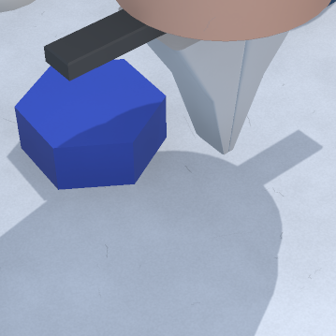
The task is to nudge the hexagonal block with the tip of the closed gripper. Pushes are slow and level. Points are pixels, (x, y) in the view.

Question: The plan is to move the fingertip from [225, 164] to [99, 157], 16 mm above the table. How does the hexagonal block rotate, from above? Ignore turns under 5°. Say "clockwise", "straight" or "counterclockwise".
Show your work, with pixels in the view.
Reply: In the view, it goes mostly left.
The center of mass is at [92, 122]. Projected to the push's height, it's at [91, 110].
The push's line passes below the center of mass.
Pushing left, below the center of mass, turns it clockwise.
Answer: clockwise
